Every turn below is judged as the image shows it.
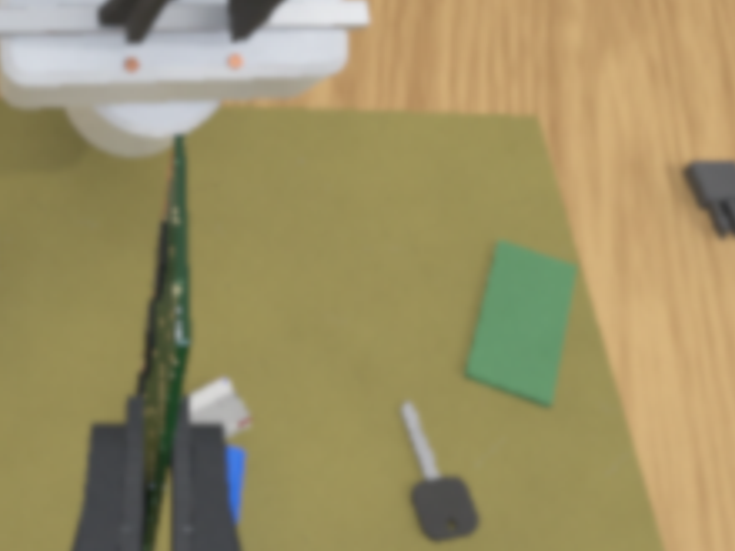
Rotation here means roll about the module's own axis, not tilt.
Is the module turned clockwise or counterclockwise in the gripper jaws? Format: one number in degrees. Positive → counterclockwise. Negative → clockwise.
-6
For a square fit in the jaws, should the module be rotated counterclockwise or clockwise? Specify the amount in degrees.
Counterclockwise, 6°
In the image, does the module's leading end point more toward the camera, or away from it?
Away
